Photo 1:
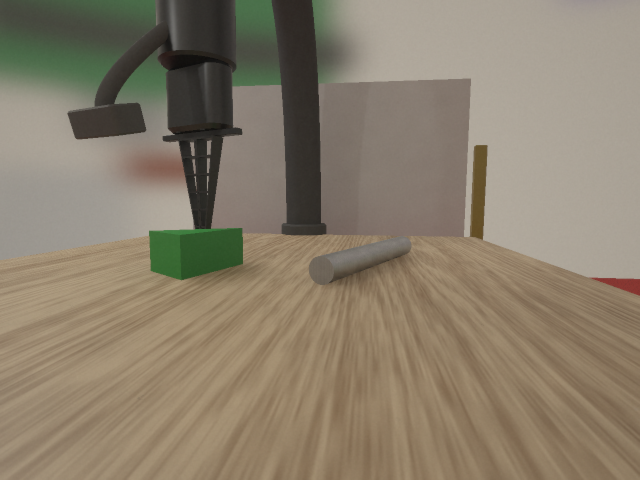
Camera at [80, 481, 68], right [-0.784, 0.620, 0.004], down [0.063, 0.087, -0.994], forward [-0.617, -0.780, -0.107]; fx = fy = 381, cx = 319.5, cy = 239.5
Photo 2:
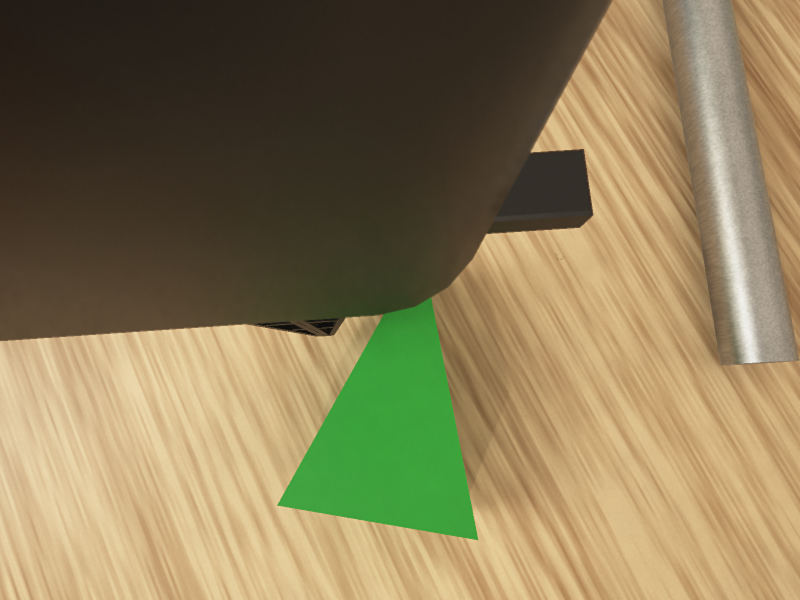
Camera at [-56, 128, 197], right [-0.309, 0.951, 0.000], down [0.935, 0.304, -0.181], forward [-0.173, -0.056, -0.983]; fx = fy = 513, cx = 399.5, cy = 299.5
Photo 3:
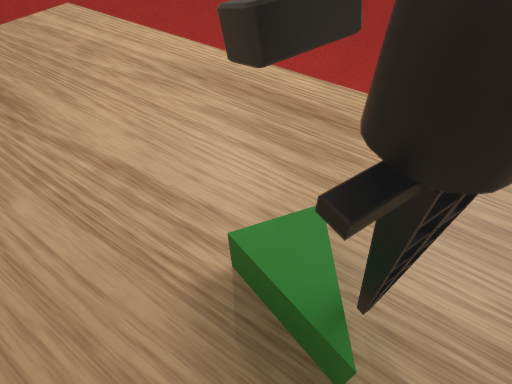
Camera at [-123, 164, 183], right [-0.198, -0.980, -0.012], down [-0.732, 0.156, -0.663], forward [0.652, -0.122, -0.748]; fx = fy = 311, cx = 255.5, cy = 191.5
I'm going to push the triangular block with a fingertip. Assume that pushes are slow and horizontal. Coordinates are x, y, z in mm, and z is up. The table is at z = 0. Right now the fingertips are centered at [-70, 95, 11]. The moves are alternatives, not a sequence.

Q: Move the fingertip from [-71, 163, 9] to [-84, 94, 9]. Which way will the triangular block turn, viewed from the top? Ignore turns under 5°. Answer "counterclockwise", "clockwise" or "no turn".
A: counterclockwise

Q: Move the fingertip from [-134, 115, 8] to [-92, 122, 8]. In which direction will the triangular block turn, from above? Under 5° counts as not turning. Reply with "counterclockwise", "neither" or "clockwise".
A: neither

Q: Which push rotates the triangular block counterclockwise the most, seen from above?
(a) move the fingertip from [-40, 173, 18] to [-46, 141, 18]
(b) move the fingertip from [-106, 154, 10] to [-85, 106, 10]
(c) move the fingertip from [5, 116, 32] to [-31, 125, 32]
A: (b)

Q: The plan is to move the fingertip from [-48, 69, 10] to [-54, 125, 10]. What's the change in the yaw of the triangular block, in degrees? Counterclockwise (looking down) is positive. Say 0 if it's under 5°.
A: -21

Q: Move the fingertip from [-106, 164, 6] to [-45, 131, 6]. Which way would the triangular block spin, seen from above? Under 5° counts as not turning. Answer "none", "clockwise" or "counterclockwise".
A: none
